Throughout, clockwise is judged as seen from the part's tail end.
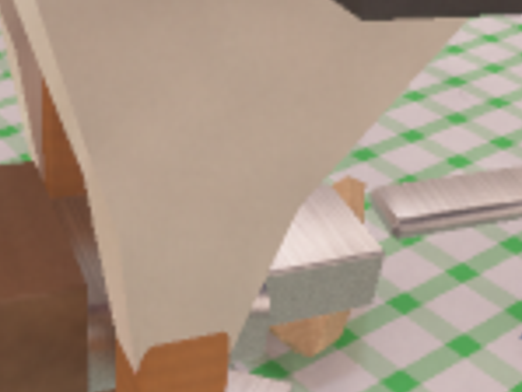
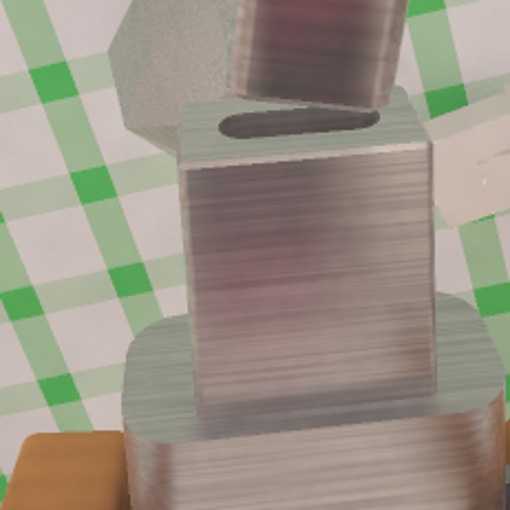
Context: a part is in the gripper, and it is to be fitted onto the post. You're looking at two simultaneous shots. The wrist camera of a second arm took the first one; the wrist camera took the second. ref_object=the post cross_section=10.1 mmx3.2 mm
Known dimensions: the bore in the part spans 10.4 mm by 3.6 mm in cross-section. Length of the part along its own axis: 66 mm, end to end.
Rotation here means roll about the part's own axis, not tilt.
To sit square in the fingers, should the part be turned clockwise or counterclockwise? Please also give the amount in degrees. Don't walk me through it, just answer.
counterclockwise, 5 degrees

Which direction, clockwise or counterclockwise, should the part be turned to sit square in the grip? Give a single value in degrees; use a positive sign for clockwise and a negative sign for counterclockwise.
-5
